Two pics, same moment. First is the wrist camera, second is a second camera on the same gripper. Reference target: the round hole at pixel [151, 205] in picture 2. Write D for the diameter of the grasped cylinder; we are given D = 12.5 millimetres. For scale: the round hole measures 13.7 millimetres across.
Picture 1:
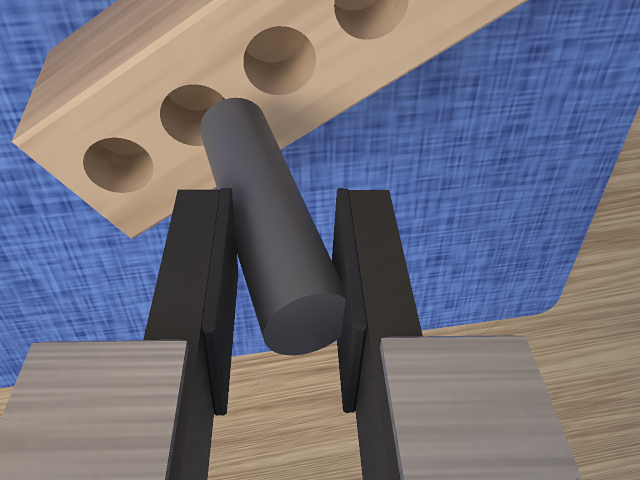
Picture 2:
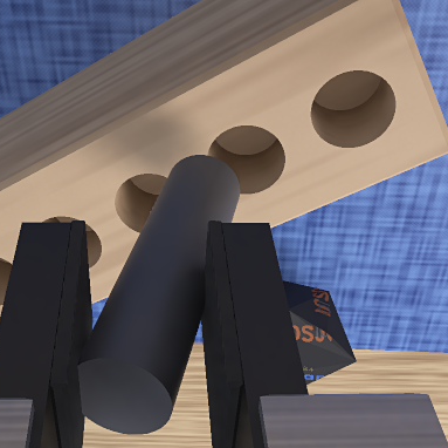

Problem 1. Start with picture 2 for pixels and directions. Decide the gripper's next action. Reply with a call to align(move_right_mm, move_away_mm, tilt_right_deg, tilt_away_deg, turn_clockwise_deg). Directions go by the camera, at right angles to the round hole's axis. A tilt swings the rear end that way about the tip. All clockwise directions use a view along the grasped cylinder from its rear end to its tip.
align(-8.7, 10.0, 9, 1, 0)
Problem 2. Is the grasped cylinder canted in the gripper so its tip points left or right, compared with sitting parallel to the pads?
Right
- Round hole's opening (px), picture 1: (279, 62)
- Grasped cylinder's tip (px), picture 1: (233, 127)
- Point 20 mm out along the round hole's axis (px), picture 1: (293, 117)
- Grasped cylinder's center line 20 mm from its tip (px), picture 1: (258, 193)
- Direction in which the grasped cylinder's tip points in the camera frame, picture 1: [-0.31, -0.67, 0.67]
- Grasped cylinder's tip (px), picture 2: (203, 188)
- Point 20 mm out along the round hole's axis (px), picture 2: (138, 274)
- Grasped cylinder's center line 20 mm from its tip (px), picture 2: (176, 256)
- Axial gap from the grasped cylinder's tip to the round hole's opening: 7.3 mm
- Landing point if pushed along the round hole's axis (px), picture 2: (205, 166)
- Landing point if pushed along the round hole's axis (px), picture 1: (231, 107)
